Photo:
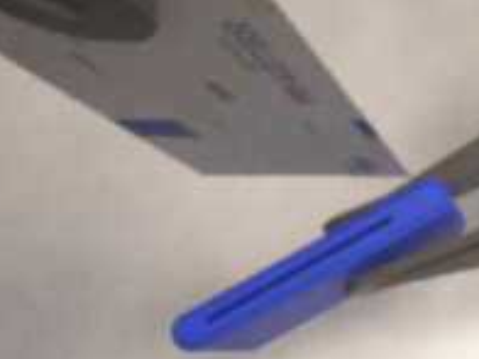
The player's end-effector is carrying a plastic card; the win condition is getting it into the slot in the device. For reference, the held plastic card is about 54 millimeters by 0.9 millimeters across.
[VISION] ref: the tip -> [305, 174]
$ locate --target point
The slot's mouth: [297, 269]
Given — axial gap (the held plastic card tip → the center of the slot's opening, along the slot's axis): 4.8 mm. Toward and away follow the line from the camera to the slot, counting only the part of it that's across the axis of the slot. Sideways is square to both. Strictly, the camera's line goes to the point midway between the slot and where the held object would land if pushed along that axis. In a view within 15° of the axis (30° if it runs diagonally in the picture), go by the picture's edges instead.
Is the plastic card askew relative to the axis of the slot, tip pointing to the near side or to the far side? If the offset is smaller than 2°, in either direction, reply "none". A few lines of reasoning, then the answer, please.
If it were straight, the plastic card would be seen about 24° from end-on
It's seen about 30° from end-on
Its tail end leans 30 - 24 = 6° to the far side, so its tip points to the near side
So: Near side
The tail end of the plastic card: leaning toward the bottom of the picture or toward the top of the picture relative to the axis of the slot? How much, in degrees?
Up, 2°
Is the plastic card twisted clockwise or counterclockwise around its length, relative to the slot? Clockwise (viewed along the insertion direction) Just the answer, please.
Clockwise
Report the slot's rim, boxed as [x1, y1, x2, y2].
[206, 218, 387, 321]
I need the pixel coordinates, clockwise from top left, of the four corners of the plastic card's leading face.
[207, 172], [406, 173], [406, 177], [207, 175]
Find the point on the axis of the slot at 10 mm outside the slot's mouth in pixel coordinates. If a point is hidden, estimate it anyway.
[281, 264]
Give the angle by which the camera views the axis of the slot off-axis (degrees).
21°
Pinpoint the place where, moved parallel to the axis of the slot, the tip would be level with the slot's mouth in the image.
[312, 179]
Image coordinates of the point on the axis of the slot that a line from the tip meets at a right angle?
[289, 267]
